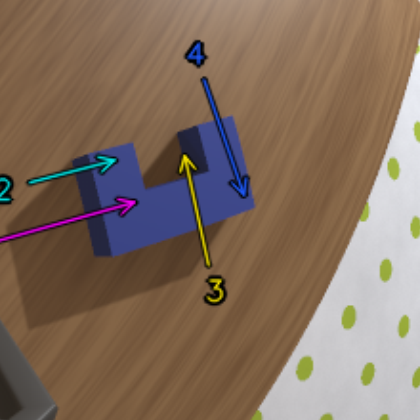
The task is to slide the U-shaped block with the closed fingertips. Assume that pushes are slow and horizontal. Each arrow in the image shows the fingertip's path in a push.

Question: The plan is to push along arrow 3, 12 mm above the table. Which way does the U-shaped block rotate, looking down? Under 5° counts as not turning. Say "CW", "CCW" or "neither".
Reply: CCW
